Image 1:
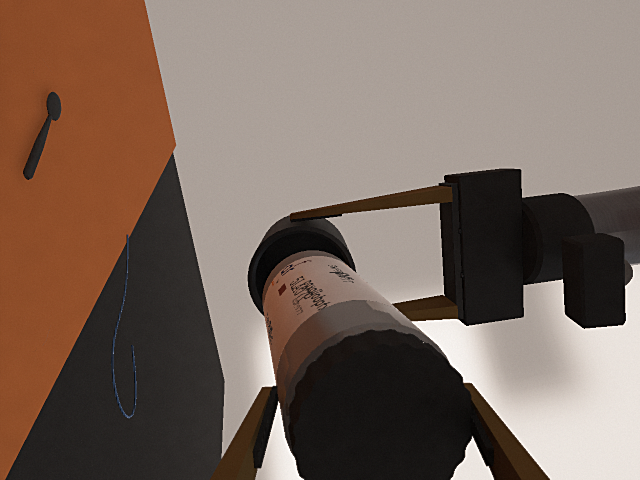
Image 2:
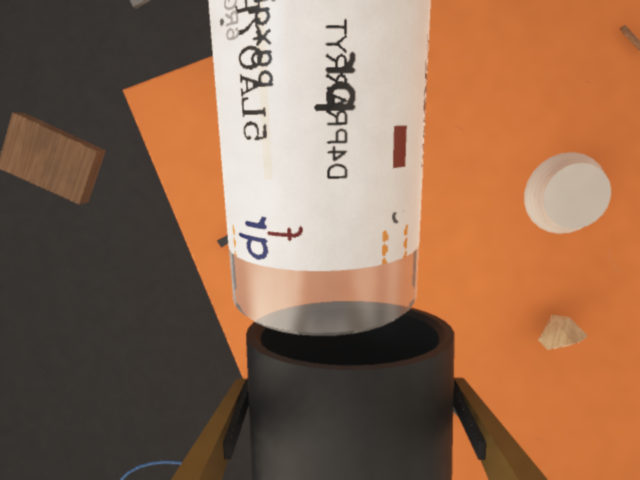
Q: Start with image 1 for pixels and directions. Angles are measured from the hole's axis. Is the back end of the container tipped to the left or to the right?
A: right
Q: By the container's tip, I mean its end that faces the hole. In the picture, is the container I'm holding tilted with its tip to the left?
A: Yes
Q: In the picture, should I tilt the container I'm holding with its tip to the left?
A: No
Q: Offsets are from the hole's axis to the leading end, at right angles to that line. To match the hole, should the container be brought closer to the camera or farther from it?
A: Closer
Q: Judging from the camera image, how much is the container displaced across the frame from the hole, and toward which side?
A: 5.9 mm toward the right
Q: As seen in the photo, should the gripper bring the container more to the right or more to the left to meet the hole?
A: It should bring it more to the left.
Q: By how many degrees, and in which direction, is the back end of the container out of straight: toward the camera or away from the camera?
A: 1.6°, toward the camera
